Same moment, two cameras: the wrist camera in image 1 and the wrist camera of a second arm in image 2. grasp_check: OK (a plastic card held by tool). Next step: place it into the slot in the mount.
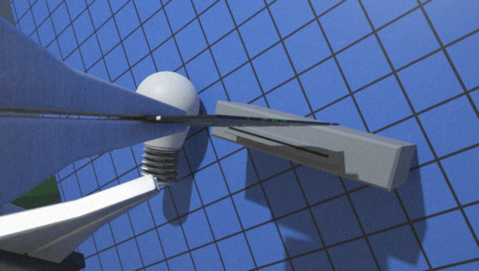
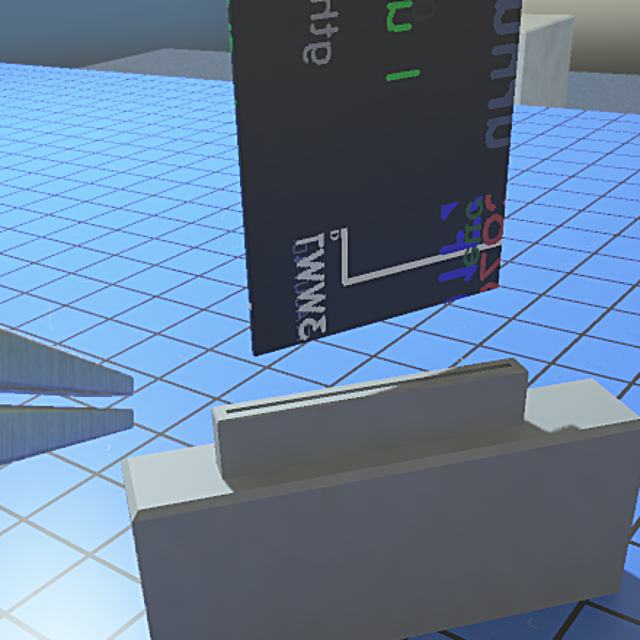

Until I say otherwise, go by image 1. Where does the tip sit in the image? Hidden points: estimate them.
[279, 125]

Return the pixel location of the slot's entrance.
[274, 141]

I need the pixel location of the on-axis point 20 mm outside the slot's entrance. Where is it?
[253, 141]

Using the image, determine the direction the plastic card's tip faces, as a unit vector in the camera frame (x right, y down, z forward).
[0.53, 0.00, 0.85]

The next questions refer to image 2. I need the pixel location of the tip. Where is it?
[382, 320]

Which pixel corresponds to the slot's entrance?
[372, 387]

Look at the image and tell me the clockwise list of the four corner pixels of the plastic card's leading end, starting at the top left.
[259, 353], [489, 288], [492, 290], [261, 355]

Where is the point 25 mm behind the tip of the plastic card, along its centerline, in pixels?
[383, 186]

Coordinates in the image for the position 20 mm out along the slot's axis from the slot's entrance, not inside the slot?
[372, 284]

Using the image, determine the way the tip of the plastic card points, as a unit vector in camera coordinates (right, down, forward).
[0.06, 0.85, 0.52]

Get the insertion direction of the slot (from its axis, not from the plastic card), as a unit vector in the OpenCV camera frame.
[0.06, 0.85, 0.52]

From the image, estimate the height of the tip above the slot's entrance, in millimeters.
8.9 mm

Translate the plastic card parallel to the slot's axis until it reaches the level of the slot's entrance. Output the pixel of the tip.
[381, 363]

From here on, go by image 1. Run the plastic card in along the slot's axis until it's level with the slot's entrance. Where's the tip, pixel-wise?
[288, 125]

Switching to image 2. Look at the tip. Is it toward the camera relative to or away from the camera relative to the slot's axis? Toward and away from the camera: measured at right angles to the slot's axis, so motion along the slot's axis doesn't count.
away

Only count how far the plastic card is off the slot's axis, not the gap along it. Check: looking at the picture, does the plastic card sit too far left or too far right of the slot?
Too far right

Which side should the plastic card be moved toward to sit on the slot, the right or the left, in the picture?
left

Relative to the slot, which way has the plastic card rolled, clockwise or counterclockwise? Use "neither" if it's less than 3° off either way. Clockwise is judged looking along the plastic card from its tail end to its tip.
counterclockwise

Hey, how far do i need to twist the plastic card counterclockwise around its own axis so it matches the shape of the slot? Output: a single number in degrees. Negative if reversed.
-14

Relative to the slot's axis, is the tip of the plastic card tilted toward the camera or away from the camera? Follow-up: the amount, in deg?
0°

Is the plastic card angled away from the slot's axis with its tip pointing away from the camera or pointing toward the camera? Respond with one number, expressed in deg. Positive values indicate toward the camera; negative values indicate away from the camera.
0
